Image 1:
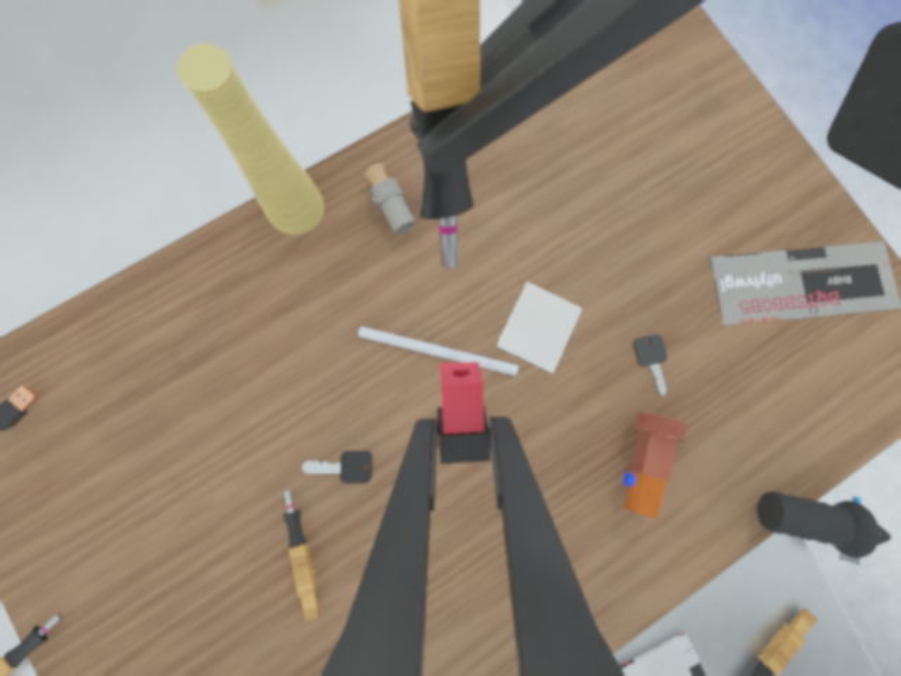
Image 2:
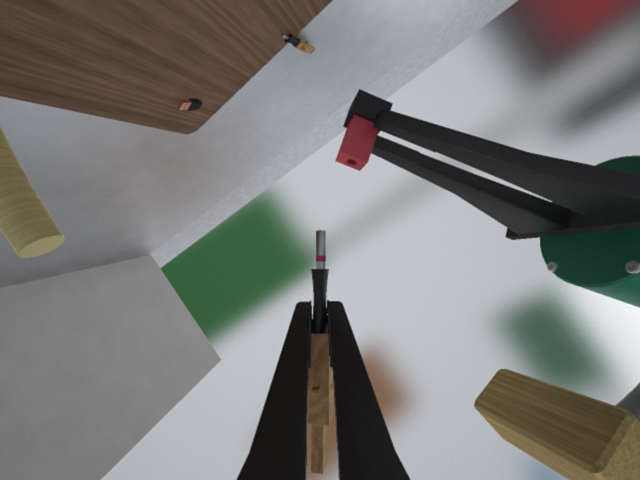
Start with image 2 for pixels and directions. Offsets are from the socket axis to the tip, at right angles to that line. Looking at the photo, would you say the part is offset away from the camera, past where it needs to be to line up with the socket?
Yes
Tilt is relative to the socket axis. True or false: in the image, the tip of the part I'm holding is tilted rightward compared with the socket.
False
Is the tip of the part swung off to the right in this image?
No.
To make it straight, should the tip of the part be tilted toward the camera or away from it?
The tip should be tilted 3° away from the camera.
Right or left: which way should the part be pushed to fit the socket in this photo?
It should be pushed to the right.
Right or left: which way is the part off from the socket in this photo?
It's off to the left.
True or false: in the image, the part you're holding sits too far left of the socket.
True
